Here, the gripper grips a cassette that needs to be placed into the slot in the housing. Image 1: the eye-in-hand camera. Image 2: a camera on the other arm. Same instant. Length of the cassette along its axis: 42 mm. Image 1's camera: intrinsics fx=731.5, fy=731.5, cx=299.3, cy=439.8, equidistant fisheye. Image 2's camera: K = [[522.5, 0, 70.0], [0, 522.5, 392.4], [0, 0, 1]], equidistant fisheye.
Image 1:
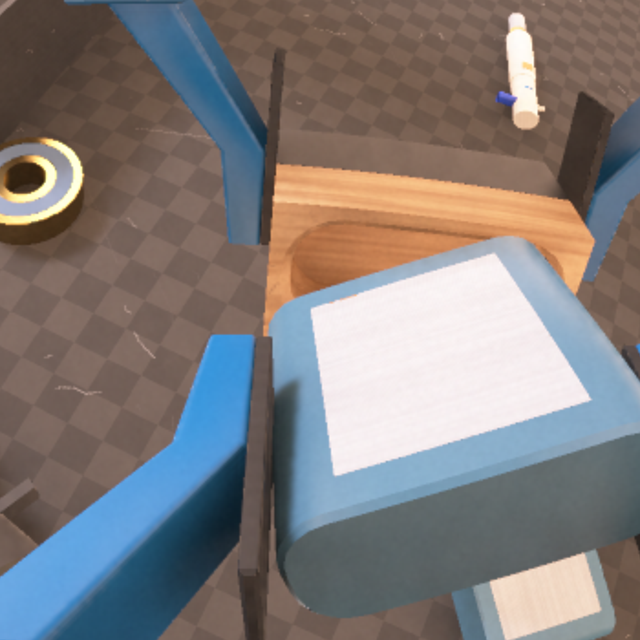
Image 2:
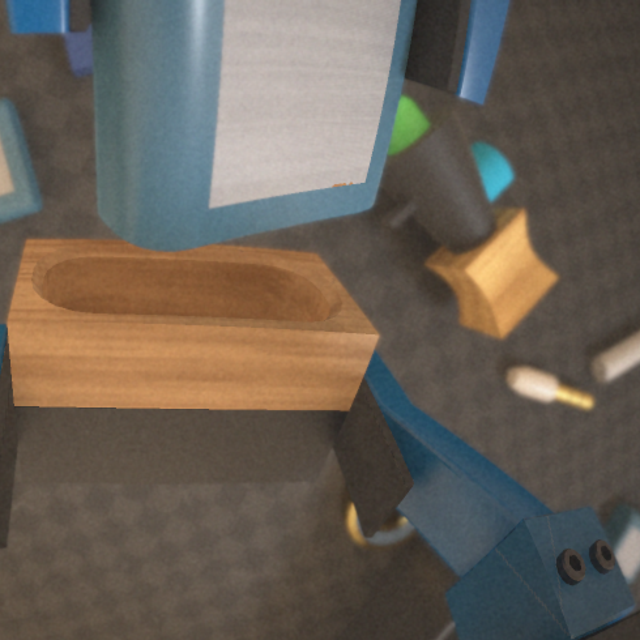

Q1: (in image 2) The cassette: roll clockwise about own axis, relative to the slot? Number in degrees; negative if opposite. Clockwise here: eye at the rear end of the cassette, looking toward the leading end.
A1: -24
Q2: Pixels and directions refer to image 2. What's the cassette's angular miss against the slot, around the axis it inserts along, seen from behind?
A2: 24 degrees counterclockwise
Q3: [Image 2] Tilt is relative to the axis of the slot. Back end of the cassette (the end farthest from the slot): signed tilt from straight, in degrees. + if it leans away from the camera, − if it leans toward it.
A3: -8°
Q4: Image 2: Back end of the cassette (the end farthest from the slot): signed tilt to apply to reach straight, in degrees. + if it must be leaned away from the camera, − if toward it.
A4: 8°
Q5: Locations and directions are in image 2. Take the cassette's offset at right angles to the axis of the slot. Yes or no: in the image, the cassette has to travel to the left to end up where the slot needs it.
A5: Yes
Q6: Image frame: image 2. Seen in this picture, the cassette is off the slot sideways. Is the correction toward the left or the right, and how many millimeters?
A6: Toward the left, 6 mm
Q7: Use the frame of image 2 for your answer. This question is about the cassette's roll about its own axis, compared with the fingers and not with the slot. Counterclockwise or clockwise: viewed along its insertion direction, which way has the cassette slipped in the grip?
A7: It has slipped counterclockwise in the grip.
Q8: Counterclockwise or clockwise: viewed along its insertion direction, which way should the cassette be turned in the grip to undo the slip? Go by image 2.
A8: It should be turned clockwise in the grip.
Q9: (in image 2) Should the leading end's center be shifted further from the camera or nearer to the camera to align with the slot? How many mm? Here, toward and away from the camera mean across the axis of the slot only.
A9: further, 3 mm
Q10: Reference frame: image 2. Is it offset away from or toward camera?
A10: Toward
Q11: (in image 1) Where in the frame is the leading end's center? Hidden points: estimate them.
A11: (410, 311)
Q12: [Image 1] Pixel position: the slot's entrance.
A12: (426, 288)
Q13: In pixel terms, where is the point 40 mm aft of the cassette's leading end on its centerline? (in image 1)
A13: (484, 515)
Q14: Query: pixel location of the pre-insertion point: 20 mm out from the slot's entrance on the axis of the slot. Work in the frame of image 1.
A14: (444, 370)
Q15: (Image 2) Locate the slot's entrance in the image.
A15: (192, 278)
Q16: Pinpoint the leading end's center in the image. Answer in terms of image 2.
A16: (250, 201)
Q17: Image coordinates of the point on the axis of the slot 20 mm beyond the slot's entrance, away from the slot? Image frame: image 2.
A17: (208, 141)
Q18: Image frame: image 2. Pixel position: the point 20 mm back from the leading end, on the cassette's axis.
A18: (269, 46)
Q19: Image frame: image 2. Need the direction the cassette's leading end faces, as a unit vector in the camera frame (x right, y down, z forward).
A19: [0.05, 0.67, 0.74]
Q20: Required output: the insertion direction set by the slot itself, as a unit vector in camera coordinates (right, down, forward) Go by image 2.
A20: [0.00, 0.76, 0.65]
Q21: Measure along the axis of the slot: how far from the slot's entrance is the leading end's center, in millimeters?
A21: 14 mm
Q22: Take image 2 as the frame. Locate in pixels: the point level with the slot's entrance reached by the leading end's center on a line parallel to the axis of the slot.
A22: (233, 295)
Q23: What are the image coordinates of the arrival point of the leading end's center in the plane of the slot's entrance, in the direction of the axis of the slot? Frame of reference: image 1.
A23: (400, 260)
